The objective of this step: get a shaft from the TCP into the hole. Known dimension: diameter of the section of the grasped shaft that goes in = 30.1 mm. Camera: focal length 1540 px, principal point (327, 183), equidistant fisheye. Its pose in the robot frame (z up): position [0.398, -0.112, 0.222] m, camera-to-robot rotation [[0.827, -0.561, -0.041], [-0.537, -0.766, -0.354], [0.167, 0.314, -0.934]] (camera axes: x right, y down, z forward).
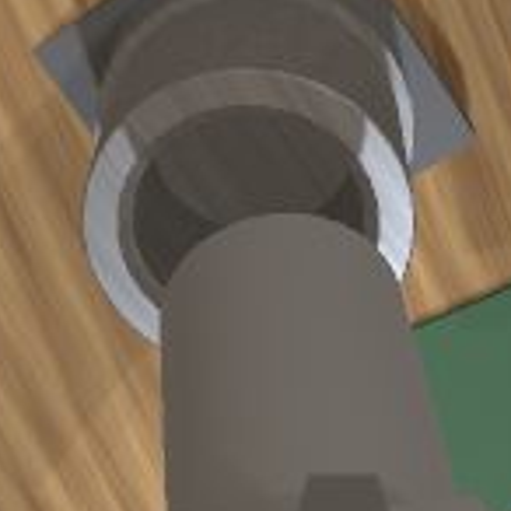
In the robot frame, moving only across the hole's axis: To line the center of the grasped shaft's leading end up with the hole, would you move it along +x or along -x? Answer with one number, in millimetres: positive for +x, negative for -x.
-1.9
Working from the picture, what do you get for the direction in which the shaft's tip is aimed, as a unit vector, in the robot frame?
[0.14, 0.11, -0.98]
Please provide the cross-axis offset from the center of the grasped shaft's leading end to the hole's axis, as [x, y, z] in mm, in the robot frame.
[-1.9, 5.4, -0.3]
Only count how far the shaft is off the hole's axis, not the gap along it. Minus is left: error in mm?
4.7 mm
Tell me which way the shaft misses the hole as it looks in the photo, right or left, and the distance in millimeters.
Right, 4.7 millimeters
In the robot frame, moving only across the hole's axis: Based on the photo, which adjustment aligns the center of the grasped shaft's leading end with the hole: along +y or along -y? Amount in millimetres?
5.4 mm +y
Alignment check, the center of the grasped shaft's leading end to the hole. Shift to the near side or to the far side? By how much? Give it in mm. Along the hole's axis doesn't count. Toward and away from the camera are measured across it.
3.3 mm to the near side
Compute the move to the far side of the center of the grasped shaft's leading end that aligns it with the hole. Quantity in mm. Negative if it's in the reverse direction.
-3.3
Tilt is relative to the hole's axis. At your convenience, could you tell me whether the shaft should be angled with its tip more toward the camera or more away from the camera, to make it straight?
Away
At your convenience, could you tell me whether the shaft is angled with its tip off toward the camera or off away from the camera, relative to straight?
Toward
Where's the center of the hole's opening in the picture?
(248, 228)
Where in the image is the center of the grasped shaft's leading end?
(282, 319)
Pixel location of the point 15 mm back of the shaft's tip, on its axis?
(293, 391)
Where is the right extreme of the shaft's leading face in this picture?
(403, 317)
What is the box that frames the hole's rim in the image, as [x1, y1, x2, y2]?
[131, 119, 364, 329]
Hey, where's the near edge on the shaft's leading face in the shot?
(287, 213)
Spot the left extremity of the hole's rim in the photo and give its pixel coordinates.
(131, 224)
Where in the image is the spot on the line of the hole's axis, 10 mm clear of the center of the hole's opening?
(246, 262)
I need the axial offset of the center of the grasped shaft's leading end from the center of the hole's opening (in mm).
18.6
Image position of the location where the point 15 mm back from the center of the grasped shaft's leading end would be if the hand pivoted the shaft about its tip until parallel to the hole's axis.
(281, 383)
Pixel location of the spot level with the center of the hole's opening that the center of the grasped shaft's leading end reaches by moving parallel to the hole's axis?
(282, 251)
